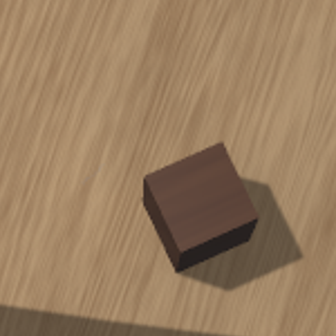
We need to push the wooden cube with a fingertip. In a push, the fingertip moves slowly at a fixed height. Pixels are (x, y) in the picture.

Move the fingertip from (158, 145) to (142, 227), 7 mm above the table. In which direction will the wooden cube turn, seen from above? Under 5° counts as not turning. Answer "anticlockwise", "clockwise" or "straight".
anticlockwise
